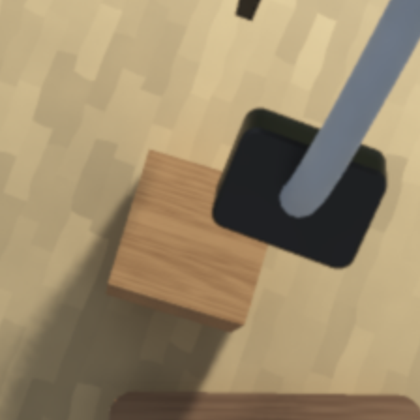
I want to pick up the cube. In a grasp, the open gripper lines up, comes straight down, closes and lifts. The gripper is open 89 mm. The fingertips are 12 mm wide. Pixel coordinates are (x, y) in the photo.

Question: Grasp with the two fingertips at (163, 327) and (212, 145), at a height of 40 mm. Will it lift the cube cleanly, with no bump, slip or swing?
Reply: Yes.
